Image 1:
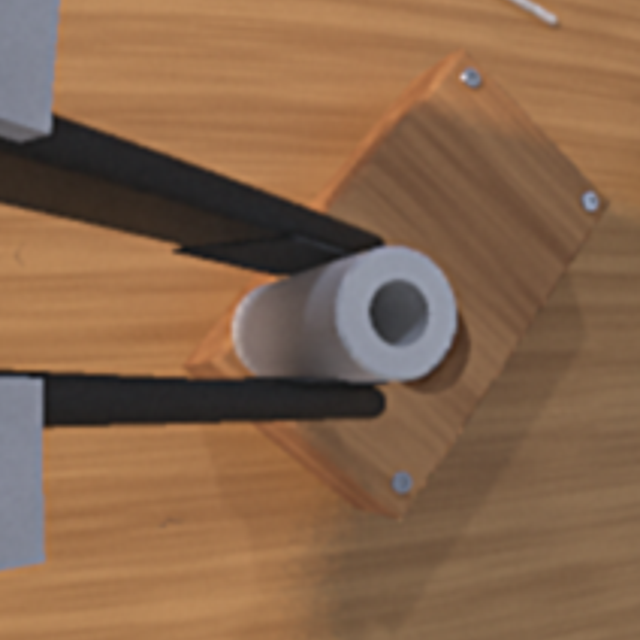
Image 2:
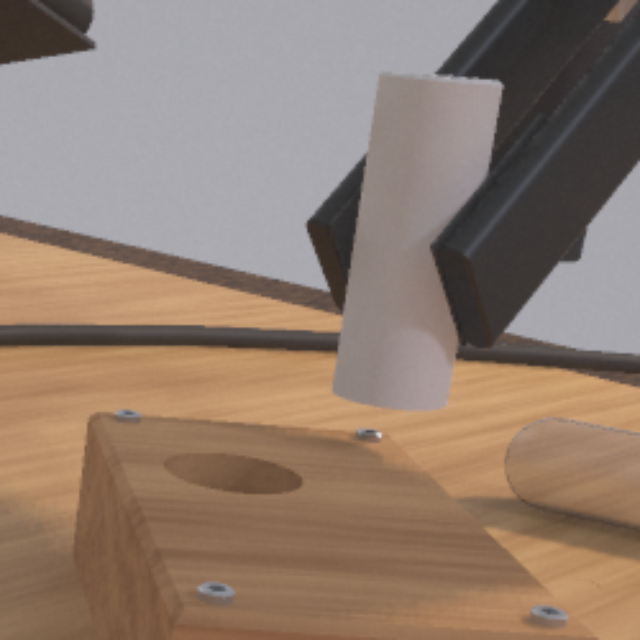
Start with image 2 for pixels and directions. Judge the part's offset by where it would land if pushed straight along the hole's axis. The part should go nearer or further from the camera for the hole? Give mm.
Nearer, 27.3 mm.
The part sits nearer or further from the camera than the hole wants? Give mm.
Further, 27.3 mm.
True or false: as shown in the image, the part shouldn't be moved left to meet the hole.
False
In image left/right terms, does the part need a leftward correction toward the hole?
Yes
